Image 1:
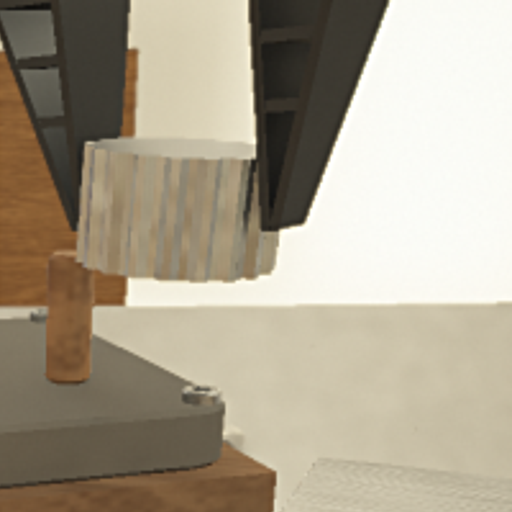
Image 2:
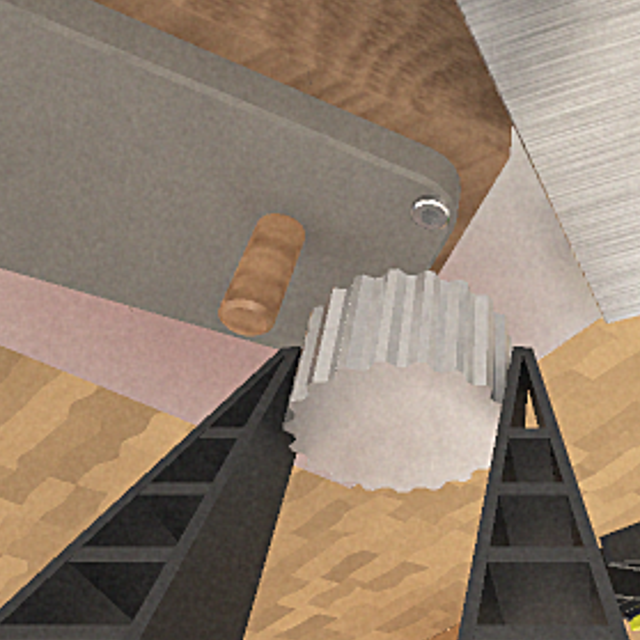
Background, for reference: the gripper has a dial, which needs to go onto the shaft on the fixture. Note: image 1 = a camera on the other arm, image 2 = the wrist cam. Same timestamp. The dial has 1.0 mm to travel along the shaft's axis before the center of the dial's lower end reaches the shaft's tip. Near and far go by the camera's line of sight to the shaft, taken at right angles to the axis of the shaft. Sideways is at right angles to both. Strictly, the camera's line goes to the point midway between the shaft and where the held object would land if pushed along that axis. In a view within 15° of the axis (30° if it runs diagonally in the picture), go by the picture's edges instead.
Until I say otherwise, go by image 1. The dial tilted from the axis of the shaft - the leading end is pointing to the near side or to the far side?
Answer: far side

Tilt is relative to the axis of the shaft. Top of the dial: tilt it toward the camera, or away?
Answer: Away

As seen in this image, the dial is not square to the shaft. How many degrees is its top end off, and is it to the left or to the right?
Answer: 2 degrees, to the right

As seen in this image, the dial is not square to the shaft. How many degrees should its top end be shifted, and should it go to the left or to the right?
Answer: 2 degrees, to the left

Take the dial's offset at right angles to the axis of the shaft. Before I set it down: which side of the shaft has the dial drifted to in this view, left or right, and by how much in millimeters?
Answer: Right, 17.4 millimeters

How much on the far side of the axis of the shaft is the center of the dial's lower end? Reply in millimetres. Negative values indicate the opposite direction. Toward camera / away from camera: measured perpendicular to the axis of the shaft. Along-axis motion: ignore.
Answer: -18.5

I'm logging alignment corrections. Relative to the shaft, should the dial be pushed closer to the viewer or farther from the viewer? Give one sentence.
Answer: It should be pushed farther from the viewer.
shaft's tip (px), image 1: (71, 252)
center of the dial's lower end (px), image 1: (174, 263)
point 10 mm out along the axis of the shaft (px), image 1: (73, 193)
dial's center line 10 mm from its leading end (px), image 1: (181, 199)
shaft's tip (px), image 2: (244, 322)
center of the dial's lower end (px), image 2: (412, 341)
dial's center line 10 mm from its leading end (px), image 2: (406, 390)
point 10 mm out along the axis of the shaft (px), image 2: (224, 371)
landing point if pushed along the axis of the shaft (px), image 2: (412, 337)
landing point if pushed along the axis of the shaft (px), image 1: (174, 269)

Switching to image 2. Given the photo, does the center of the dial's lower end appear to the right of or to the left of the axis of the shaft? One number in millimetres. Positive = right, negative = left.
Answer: 24.9

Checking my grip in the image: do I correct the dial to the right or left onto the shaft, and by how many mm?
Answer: Left, 24.9 mm
